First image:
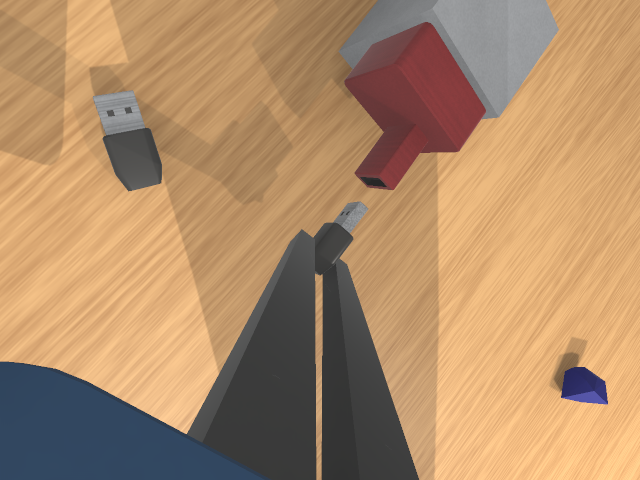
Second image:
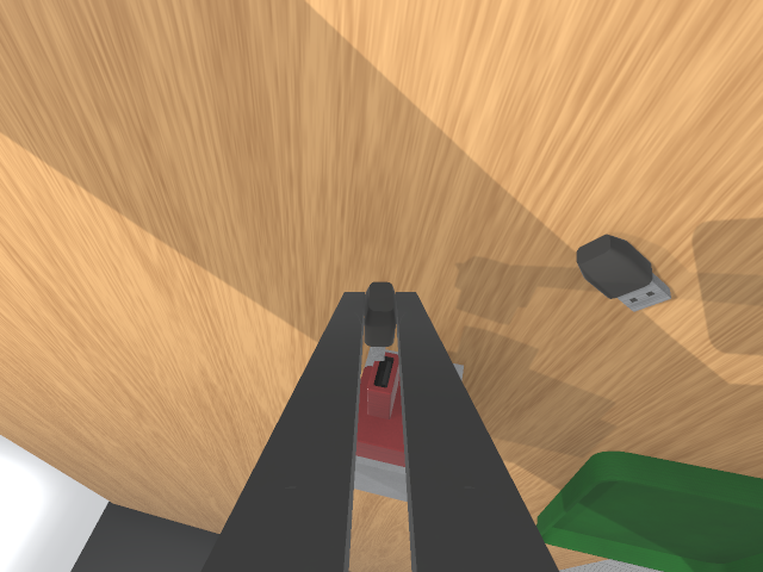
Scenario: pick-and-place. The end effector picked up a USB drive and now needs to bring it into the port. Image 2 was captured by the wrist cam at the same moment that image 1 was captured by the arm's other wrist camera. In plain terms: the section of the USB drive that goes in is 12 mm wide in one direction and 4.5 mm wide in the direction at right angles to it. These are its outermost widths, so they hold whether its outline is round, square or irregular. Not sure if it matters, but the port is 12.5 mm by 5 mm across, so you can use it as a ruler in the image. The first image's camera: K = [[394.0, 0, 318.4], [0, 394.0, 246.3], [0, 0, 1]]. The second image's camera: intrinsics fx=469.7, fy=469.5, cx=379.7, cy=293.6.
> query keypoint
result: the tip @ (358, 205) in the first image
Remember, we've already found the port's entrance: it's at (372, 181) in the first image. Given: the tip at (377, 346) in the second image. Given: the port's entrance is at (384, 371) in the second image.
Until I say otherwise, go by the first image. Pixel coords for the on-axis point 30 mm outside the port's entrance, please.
(326, 247)
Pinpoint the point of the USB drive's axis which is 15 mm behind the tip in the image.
(334, 236)
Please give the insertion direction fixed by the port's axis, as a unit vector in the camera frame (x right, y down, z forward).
[0.58, -0.80, 0.14]
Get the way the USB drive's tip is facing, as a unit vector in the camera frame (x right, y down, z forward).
[0.60, -0.78, 0.16]
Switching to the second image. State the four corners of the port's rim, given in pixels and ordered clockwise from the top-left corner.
(381, 355), (394, 357), (387, 388), (373, 385)
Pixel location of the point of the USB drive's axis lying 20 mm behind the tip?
(379, 315)
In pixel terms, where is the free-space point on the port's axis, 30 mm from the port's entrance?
(385, 326)
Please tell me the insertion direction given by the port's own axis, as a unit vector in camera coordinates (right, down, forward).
[0.00, 0.60, 0.80]
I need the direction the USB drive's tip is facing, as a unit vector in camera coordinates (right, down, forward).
[-0.04, 0.59, 0.81]
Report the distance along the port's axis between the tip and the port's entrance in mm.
9.0 mm
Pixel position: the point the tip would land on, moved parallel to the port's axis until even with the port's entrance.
(377, 358)
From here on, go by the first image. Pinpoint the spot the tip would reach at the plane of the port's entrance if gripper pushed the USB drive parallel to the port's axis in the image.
(371, 187)
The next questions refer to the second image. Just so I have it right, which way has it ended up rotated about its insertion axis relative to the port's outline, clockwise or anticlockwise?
Anticlockwise
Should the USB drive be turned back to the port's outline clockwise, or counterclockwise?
clockwise
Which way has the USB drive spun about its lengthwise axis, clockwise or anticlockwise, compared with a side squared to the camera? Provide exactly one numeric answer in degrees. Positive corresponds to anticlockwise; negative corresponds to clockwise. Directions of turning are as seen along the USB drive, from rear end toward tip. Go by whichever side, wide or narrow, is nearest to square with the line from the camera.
3.4
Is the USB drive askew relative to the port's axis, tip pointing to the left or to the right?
Left
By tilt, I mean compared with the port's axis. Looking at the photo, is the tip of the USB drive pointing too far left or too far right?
It's pointing too far left.
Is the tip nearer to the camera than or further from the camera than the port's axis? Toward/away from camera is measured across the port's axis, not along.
Further
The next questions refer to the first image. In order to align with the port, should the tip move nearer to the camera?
Yes
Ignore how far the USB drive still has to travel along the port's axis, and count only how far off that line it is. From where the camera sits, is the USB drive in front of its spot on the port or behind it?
behind
